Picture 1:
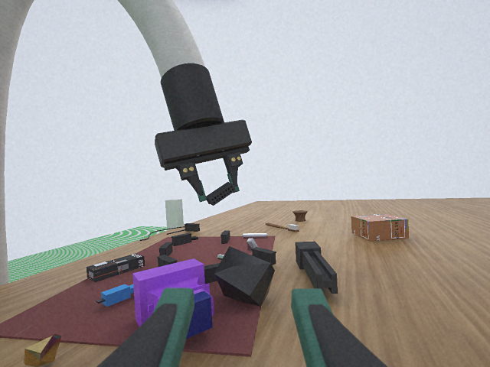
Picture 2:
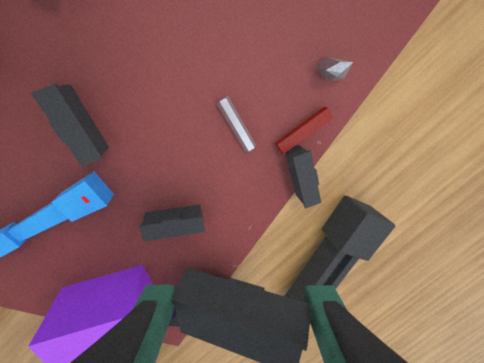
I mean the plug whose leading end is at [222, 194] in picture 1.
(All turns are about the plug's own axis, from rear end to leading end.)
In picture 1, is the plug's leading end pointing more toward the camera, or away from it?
toward

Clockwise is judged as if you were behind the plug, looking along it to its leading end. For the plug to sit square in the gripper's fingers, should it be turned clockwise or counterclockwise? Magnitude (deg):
counterclockwise, 19°

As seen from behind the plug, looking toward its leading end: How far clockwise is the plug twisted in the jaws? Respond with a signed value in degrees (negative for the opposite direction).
19

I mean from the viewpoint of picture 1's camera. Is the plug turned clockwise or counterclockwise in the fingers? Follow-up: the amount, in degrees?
counterclockwise, 19°
